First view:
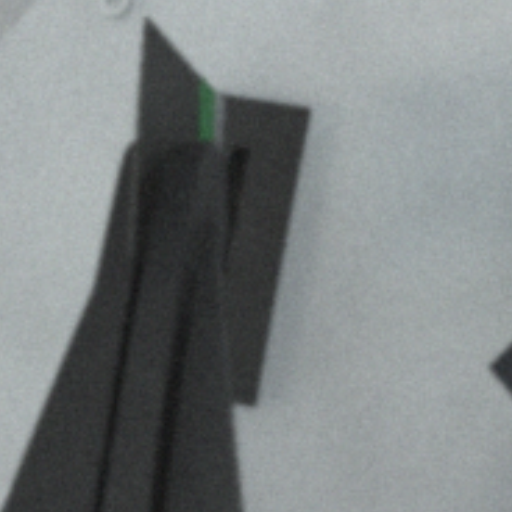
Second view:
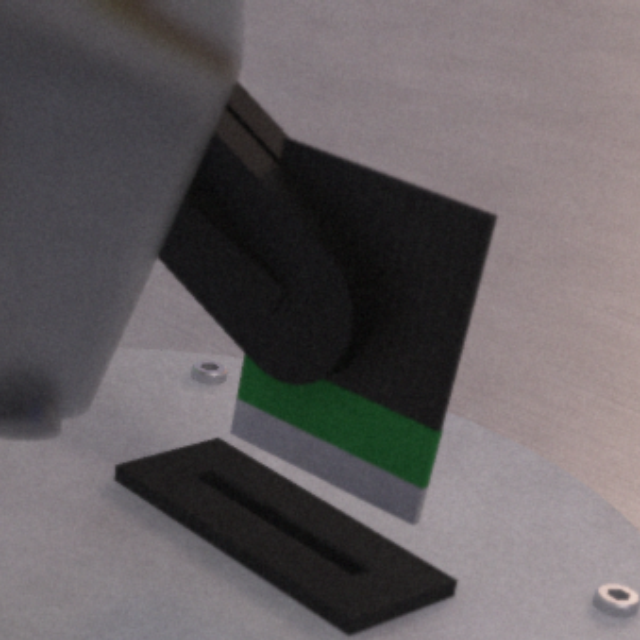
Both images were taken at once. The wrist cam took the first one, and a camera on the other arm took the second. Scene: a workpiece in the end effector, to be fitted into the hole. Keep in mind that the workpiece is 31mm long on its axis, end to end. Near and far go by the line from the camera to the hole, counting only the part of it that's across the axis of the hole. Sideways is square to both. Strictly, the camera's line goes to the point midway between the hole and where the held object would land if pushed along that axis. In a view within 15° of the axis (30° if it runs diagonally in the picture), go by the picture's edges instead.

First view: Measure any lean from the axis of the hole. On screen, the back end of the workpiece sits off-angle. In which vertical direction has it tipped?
Up
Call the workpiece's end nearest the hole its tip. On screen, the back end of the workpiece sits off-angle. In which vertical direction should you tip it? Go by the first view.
Down
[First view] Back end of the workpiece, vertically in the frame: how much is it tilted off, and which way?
2°, up
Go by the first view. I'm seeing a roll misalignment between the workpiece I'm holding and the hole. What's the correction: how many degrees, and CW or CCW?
9° CW
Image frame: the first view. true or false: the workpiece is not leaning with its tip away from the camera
true
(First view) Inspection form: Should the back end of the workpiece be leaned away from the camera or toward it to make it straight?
The back end should be leaned 2° toward the camera.
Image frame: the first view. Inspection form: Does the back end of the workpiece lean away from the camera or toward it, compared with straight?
The back end leans 2° away from the camera.
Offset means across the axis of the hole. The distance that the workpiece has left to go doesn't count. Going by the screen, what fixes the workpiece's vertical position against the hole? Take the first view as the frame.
Bring it lower
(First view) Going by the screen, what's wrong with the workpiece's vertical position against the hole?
It's high
